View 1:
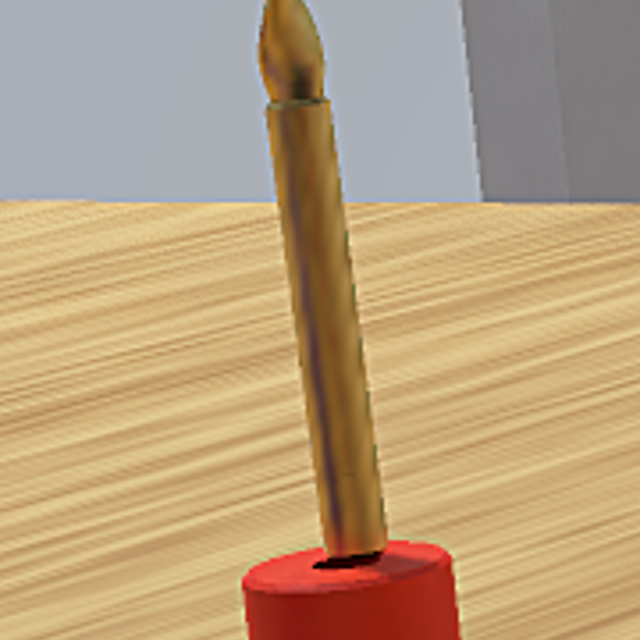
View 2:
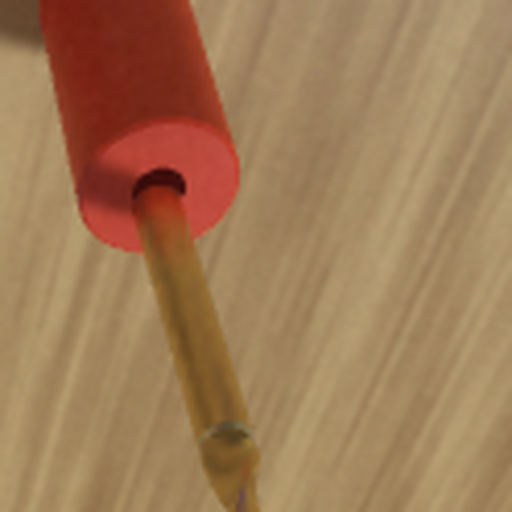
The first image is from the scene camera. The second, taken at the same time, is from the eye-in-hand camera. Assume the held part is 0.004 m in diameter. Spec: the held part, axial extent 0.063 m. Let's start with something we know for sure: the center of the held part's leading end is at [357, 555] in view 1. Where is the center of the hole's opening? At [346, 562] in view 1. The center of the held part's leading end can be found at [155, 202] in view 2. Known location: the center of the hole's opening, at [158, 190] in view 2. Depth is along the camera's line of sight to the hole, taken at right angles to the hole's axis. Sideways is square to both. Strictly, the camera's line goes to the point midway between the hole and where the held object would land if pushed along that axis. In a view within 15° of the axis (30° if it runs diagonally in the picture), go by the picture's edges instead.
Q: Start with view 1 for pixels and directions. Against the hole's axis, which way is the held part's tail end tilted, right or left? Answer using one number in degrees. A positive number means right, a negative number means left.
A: -1

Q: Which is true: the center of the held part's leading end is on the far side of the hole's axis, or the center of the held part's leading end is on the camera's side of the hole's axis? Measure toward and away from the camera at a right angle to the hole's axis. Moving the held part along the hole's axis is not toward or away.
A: far side

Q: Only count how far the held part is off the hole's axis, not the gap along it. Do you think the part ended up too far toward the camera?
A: No

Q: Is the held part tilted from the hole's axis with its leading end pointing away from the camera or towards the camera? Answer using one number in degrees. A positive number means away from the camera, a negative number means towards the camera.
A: -1

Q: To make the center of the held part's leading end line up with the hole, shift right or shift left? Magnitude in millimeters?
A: left, 1 mm

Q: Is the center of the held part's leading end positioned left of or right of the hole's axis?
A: right

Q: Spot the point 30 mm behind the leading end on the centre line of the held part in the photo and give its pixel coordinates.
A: [292, 70]

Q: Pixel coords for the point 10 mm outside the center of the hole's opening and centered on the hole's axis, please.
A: [328, 401]

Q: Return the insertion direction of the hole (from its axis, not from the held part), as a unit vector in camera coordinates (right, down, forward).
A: [0.09, 0.98, 0.17]

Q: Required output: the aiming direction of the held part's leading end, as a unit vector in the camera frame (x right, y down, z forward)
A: [0.12, 0.98, 0.15]

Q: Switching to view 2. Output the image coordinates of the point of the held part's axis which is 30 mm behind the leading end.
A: [232, 462]

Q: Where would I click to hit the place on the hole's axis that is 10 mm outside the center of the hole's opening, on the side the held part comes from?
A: [178, 268]

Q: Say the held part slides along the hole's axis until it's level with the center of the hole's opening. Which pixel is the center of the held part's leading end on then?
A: [155, 201]

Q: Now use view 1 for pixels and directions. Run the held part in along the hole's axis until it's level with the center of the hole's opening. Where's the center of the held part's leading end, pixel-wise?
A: [358, 558]

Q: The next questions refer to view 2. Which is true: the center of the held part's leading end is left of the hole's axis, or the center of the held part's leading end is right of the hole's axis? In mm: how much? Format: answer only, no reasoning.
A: 0 mm

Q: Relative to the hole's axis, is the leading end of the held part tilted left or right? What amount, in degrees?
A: left, 1°
